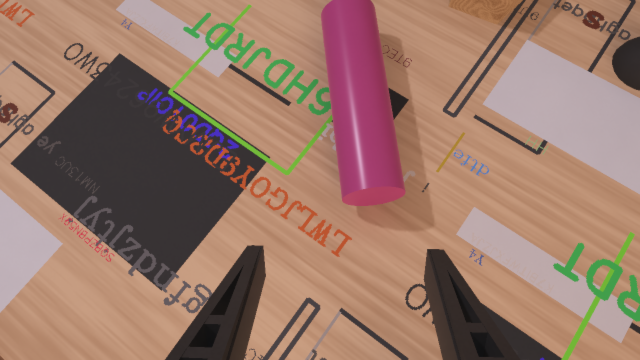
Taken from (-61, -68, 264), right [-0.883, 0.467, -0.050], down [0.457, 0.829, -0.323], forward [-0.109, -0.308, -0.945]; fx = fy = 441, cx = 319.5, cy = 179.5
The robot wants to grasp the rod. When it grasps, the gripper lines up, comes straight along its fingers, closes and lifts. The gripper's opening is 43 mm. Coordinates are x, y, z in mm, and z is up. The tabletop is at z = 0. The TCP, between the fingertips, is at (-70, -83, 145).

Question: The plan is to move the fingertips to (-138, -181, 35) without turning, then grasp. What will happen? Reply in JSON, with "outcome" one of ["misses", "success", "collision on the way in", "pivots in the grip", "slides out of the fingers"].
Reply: {"outcome": "slides out of the fingers"}

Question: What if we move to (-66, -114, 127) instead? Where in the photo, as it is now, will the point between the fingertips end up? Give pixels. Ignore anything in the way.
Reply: (288, 191)
